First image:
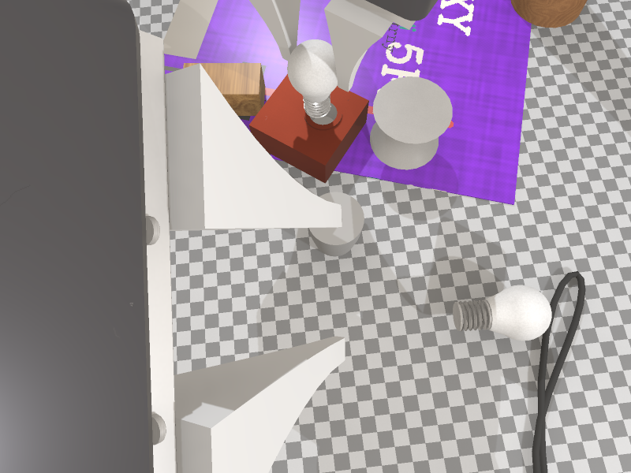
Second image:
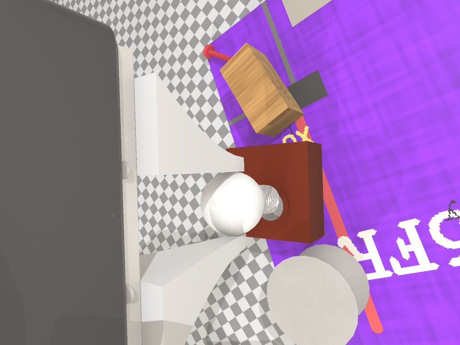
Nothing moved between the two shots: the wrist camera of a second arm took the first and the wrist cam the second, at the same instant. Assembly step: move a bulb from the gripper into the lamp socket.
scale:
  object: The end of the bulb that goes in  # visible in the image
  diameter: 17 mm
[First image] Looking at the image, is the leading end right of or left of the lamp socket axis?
Left
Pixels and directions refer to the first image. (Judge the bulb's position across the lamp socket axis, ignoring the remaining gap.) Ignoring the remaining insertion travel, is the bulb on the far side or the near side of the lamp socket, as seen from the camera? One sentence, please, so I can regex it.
It is on the far side.
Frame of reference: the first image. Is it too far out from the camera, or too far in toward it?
Too far out from the camera, 2.2 mm.
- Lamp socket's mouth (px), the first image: (323, 112)
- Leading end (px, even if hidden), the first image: (317, 107)
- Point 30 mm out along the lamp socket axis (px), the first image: (322, 82)
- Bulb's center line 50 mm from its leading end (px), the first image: (313, 51)
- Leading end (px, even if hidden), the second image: (267, 199)
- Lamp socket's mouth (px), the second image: (269, 205)
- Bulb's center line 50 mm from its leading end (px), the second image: (215, 205)
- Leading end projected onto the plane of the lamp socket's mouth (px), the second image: (269, 198)
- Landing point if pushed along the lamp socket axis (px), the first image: (317, 109)
